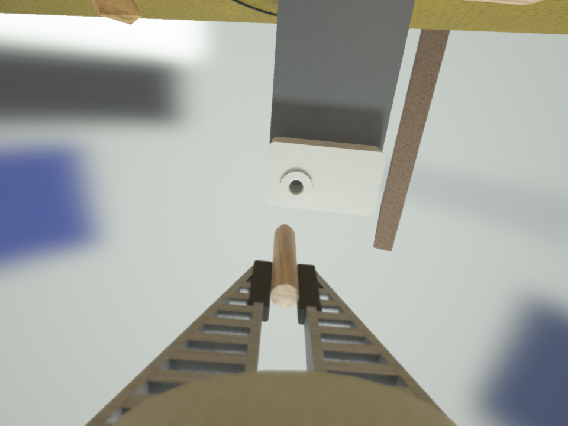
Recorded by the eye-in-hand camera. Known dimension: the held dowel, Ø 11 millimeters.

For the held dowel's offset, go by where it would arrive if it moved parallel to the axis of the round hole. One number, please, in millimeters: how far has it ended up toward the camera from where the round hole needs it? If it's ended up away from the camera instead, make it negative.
+4 mm

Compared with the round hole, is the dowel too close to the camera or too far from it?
Too close

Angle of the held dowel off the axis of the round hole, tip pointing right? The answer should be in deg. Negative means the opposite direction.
-4.2

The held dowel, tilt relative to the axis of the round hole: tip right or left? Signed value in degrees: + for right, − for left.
-4.2
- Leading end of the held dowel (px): [284, 229]
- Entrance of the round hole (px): [296, 187]
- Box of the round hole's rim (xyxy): [289, 180, 303, 193]
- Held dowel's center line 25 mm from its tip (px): [284, 253]
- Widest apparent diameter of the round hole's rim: 14 px
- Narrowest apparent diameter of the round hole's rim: 13 px
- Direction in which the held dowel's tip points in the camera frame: [0.00, -0.40, 0.91]
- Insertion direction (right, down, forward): [0.07, -0.40, 0.91]
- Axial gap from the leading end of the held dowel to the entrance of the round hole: 85 mm
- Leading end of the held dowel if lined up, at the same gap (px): [290, 237]
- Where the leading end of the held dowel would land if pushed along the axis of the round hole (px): [292, 181]
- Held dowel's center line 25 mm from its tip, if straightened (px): [280, 253]
